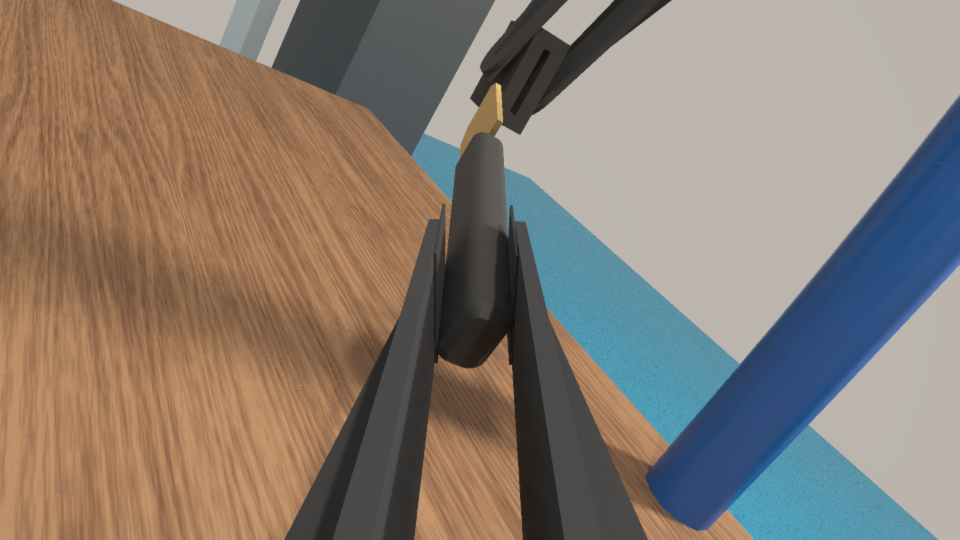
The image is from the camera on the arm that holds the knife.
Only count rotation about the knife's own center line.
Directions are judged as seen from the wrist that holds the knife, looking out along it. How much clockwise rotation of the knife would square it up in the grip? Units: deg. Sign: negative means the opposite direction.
-28

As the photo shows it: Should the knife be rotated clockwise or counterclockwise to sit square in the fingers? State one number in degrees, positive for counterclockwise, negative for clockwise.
28
